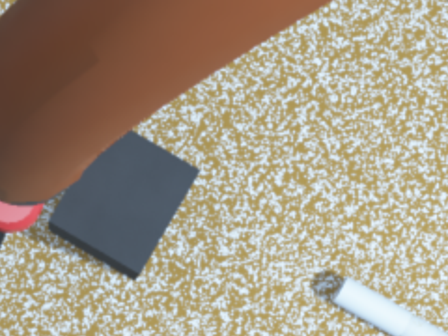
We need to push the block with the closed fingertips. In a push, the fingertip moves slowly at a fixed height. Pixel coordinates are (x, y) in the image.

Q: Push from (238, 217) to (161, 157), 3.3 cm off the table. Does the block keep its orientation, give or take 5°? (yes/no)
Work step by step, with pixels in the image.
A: In the image, it goes mostly left.
The center of mass is at (122, 201).
The push's line passes above the center of mass.
Pushing left, above the center of mass, turns it counterclockwise.
Answer: no
